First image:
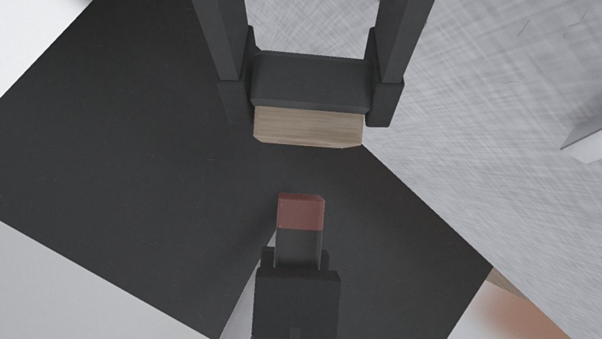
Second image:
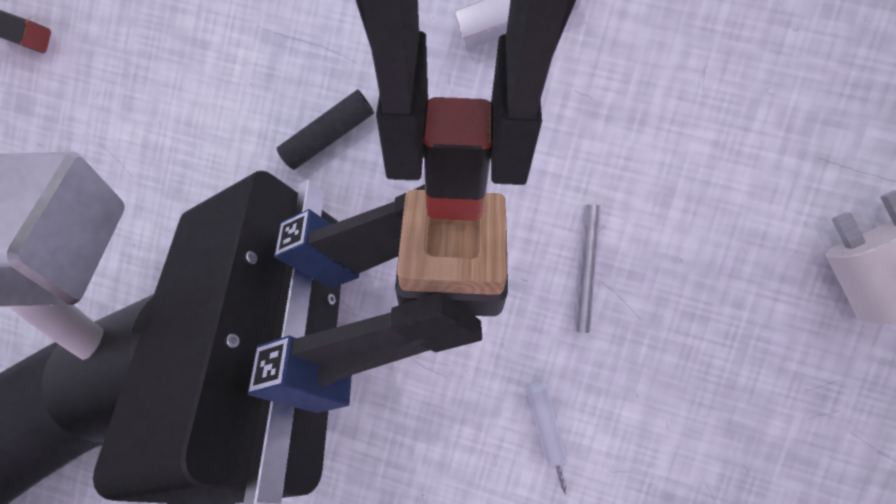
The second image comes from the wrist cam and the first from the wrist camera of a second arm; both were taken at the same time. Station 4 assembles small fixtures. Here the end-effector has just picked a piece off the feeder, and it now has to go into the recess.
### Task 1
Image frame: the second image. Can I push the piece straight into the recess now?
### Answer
Yes. It's lined up and straight, so slide it straight in.
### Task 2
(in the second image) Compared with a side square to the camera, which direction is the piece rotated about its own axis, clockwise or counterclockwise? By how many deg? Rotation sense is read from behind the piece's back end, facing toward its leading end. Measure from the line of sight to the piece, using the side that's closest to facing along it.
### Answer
0 degrees
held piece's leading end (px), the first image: (300, 195)
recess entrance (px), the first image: (304, 143)
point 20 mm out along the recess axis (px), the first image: (300, 203)
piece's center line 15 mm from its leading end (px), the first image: (297, 240)
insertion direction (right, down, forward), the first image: [0.07, -1.00, -0.03]
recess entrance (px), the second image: (453, 232)
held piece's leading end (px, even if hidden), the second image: (455, 197)
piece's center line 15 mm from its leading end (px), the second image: (457, 160)
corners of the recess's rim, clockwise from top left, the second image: (429, 209), (480, 212), (480, 256), (425, 254)
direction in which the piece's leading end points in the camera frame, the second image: [-0.01, 0.50, 0.87]
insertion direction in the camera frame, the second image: [-0.01, 0.50, 0.87]
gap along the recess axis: 17 mm
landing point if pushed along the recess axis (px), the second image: (453, 232)
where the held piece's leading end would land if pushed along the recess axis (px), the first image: (304, 143)
